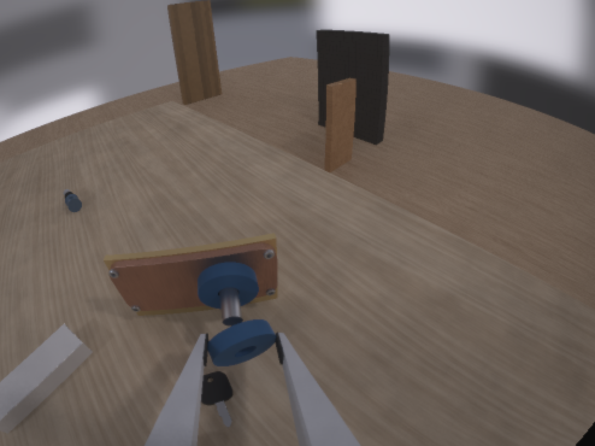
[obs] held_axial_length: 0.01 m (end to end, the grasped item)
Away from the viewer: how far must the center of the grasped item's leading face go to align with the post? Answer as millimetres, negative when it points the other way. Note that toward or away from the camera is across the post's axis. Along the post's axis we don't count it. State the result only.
-5.0

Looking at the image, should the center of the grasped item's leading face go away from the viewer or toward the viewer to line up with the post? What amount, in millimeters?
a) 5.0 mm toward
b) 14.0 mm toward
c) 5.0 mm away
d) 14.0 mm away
a

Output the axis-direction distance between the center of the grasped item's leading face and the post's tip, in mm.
8.7 mm

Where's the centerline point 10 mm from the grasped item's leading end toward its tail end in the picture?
(245, 351)

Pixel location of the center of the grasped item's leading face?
(238, 337)

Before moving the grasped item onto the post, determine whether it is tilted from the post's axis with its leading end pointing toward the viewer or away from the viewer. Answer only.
toward

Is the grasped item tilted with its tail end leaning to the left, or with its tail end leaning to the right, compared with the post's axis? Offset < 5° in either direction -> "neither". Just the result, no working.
right

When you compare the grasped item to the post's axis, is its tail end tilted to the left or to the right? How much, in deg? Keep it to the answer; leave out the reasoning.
right, 15°

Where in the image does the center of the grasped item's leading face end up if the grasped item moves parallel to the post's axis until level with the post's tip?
(236, 324)
